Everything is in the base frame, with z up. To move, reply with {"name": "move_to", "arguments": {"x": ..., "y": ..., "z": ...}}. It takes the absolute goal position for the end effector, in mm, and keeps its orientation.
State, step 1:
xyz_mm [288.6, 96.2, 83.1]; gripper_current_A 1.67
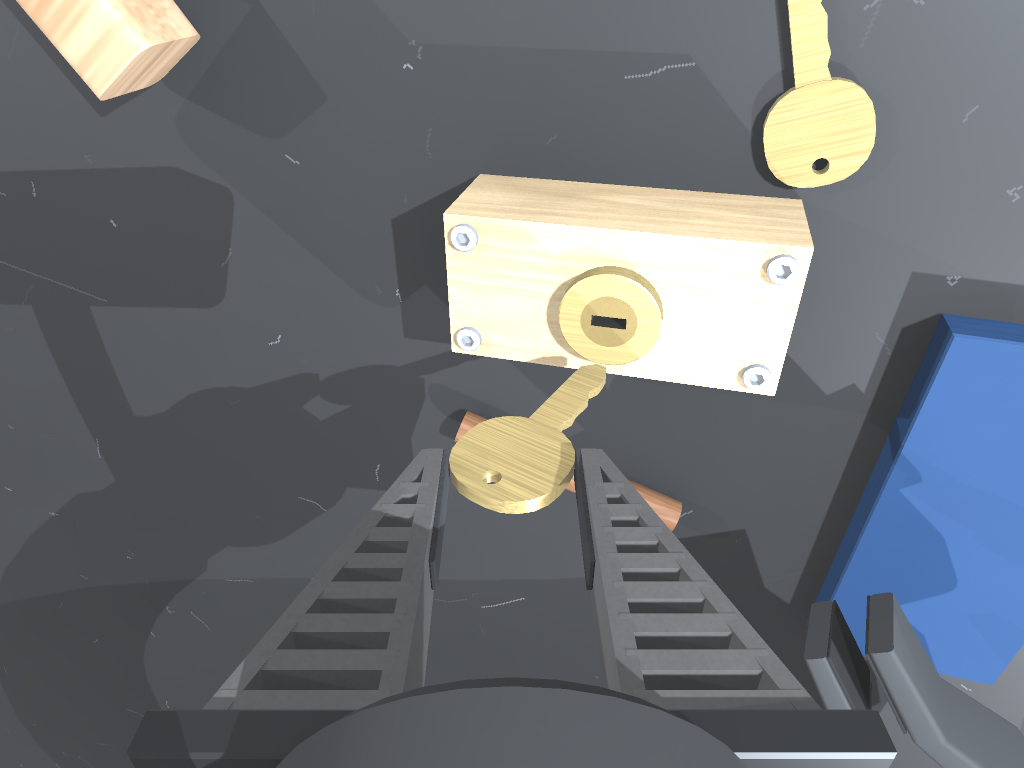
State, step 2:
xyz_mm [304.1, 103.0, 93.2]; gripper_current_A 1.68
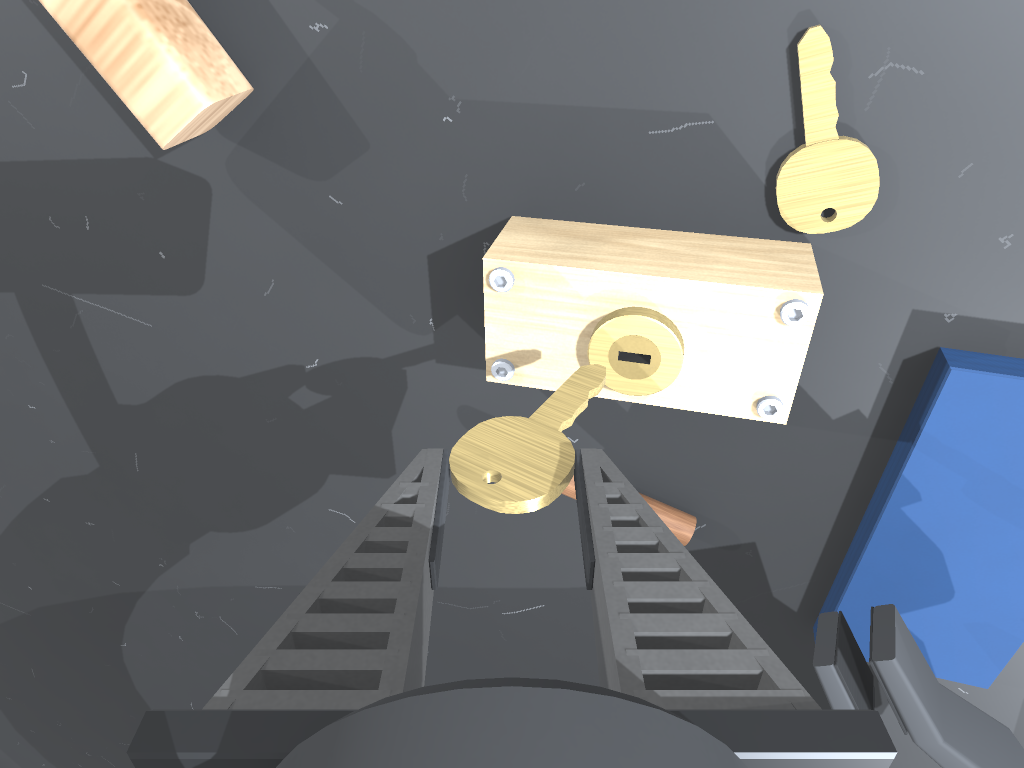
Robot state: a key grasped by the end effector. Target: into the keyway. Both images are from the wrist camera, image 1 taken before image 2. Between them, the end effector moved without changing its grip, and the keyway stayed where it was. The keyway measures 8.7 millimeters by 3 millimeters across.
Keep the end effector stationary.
{"name": "move_to", "arguments": {"x": 304.1, "y": 103.0, "z": 93.2}}
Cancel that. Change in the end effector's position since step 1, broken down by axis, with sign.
[15.5, 6.8, 10.1]
